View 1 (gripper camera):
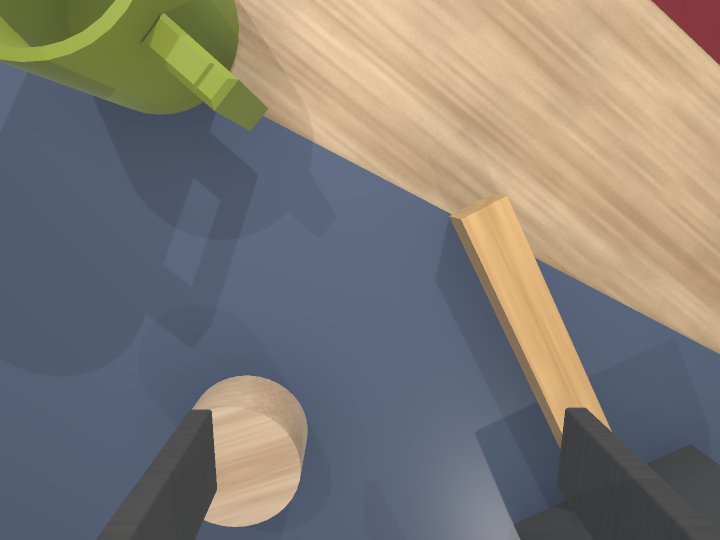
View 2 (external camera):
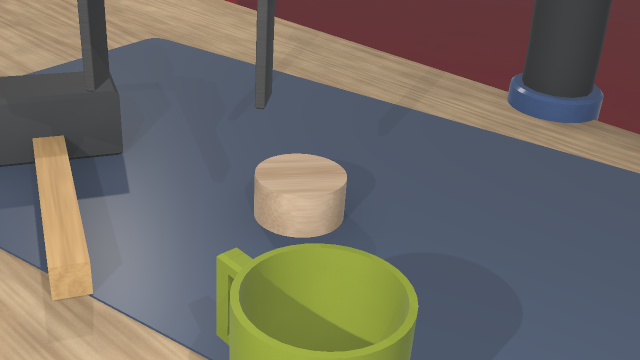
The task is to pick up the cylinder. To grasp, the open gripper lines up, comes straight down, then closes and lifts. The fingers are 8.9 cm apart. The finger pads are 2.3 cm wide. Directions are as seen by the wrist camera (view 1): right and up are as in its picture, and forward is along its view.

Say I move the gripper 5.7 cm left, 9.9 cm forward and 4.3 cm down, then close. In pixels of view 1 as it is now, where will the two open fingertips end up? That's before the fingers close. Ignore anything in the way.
(171, 448) and (350, 447)

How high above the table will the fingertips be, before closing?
1.6 cm

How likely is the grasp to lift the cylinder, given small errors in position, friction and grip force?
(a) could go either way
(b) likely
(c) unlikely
b
